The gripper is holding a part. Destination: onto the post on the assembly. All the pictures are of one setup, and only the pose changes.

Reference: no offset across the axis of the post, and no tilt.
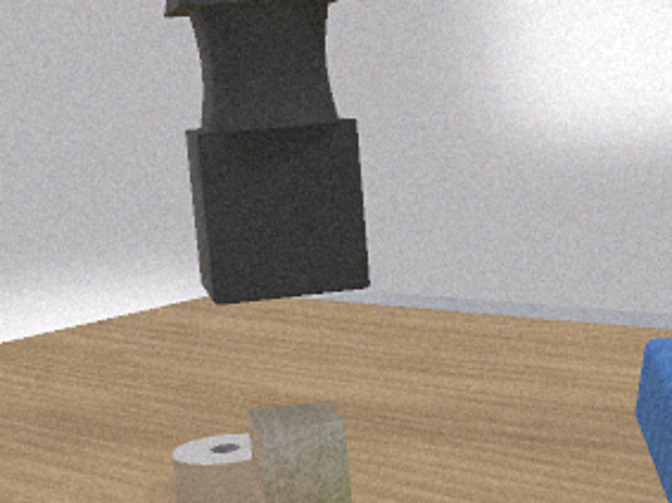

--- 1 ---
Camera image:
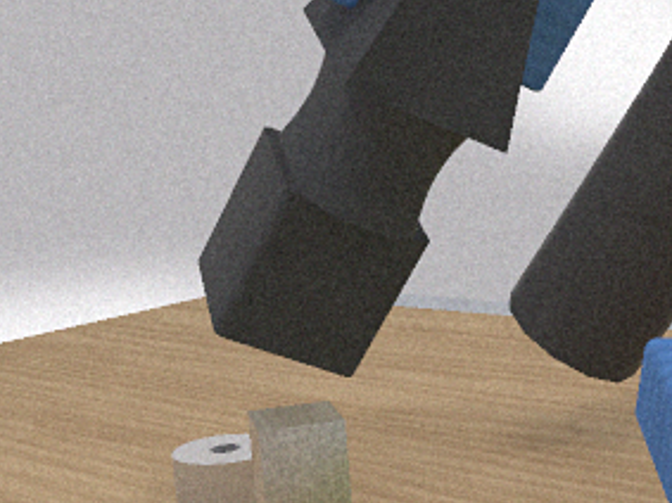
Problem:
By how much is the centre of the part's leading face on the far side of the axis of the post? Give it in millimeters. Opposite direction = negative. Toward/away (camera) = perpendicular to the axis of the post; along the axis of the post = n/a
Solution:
-0.7
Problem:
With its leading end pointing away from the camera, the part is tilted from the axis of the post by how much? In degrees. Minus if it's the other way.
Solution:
18
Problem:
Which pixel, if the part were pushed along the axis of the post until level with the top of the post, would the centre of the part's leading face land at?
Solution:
[282, 417]
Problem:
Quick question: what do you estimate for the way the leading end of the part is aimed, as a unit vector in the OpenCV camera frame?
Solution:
[-0.45, 0.80, 0.39]
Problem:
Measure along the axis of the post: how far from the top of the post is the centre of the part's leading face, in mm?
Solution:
14.6 mm

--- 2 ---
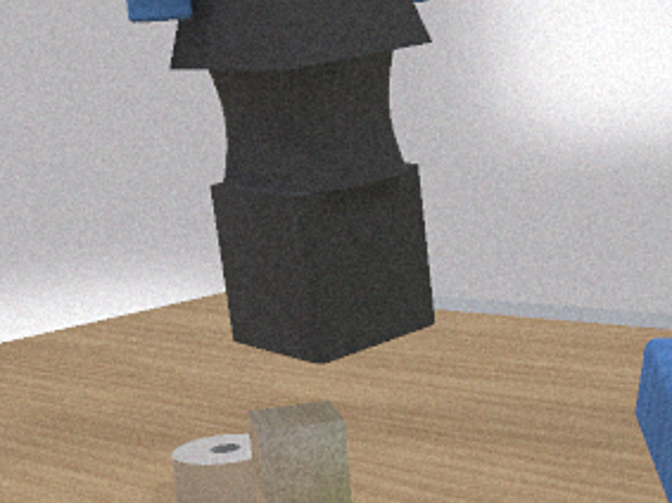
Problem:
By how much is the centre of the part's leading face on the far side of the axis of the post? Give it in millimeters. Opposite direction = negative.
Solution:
-1.4
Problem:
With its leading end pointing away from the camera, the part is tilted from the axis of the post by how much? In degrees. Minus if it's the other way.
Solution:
5
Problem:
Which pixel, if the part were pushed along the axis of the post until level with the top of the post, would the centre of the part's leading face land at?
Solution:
[340, 413]
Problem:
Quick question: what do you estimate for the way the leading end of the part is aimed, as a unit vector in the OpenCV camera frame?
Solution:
[0.12, 0.96, 0.27]
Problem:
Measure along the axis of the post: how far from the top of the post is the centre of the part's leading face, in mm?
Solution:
11.9 mm

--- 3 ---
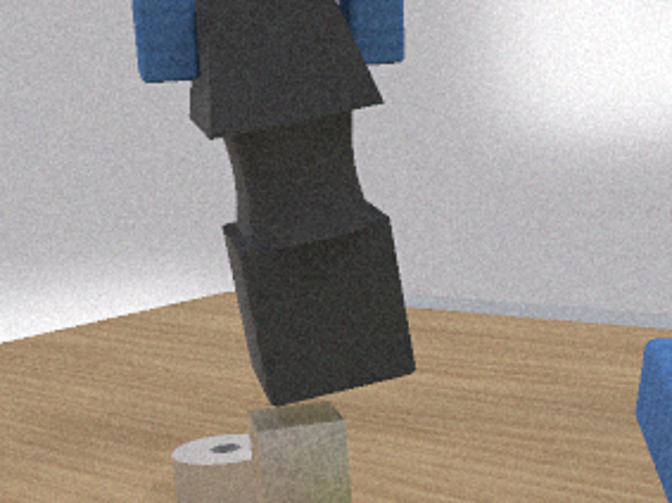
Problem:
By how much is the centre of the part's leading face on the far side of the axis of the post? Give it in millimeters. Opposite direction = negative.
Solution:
5.9
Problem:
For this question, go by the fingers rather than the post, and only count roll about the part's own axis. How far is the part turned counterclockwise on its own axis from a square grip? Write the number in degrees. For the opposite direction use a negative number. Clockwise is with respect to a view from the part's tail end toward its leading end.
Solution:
0
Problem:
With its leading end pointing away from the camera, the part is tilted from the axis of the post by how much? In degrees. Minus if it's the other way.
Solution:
6
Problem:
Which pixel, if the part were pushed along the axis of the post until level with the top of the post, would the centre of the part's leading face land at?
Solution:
[334, 401]
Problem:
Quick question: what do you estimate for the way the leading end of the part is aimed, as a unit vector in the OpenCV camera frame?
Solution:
[0.18, 0.94, 0.28]
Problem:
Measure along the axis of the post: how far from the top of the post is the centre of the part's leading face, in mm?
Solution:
5.0 mm

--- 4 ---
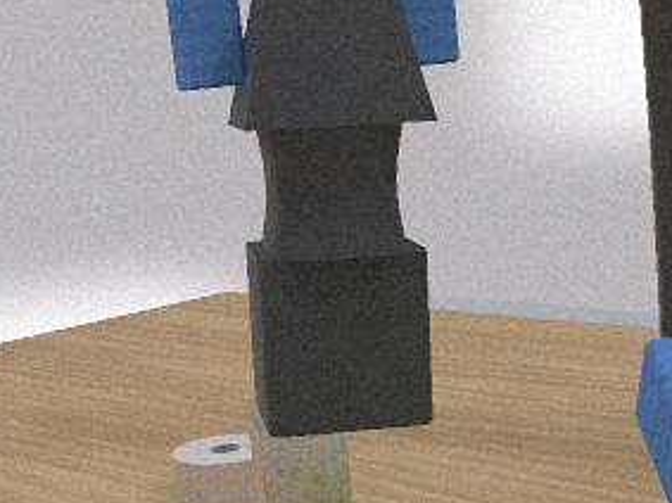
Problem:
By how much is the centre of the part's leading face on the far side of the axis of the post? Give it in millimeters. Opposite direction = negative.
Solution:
-11.9
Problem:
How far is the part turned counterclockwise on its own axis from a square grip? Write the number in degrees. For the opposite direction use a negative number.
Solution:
-8
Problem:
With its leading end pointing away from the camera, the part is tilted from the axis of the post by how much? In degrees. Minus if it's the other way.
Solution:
0
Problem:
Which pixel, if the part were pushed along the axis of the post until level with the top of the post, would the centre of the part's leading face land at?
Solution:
[342, 432]
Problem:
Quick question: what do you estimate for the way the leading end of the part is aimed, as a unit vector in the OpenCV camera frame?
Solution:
[0.05, 0.98, 0.18]
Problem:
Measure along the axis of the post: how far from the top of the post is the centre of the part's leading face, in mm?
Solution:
2.9 mm

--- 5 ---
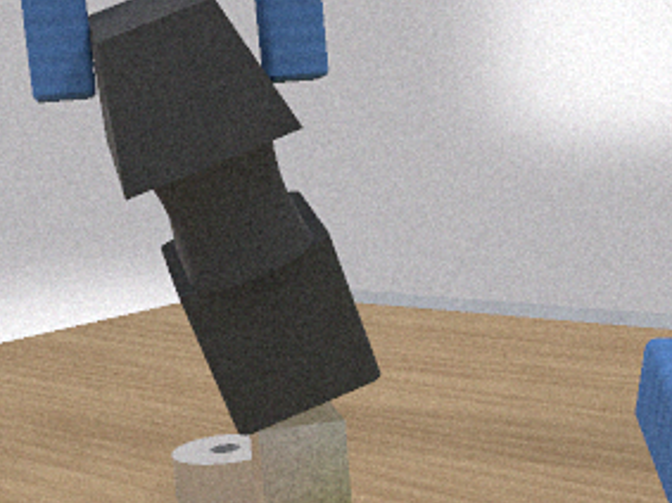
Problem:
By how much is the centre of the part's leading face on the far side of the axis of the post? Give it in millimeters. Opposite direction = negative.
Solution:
1.4
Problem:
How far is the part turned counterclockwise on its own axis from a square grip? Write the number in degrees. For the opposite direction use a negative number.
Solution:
2
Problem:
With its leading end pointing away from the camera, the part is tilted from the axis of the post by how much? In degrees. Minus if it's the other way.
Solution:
16
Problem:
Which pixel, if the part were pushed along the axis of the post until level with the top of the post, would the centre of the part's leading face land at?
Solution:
[299, 412]
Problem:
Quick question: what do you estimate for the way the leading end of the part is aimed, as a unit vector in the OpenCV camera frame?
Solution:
[0.31, 0.84, 0.44]
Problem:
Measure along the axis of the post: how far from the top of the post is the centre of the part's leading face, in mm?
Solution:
5.4 mm

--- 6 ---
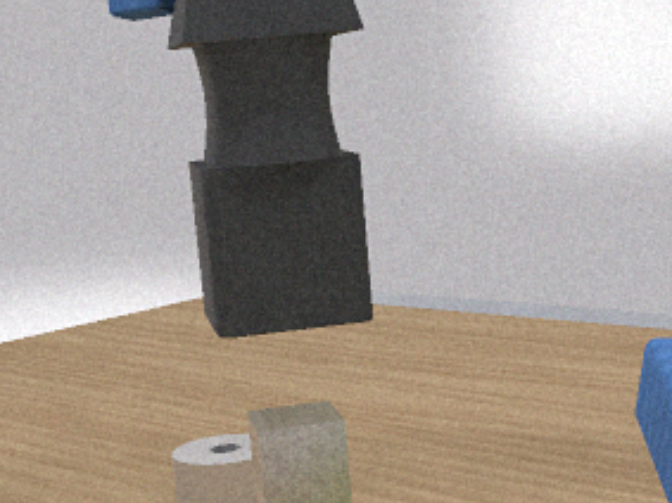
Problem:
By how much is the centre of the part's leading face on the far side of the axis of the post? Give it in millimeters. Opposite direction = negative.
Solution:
0.0
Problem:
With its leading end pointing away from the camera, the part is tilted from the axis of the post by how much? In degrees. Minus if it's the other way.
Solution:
0
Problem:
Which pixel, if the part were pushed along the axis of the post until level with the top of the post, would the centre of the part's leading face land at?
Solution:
[295, 415]
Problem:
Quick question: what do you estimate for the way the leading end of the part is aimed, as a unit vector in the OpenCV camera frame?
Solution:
[0.08, 0.98, 0.18]
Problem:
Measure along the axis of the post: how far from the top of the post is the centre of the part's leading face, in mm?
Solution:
14.4 mm

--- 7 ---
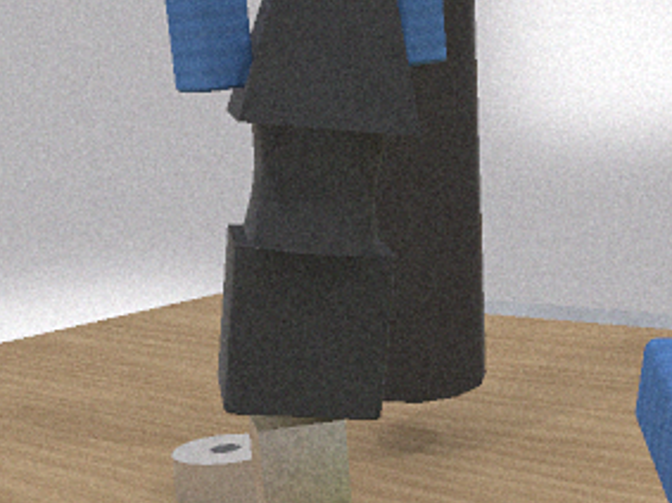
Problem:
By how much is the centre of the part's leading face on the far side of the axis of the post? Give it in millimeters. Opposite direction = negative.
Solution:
-2.6
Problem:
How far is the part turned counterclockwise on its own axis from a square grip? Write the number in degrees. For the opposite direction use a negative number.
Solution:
-29
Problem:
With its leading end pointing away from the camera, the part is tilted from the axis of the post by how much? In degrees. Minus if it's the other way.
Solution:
1
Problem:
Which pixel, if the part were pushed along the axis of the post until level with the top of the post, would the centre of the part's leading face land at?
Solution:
[298, 419]
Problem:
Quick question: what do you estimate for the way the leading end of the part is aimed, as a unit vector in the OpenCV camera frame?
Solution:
[-0.08, 0.98, 0.20]
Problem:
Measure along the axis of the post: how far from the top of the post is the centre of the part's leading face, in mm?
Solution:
3.3 mm
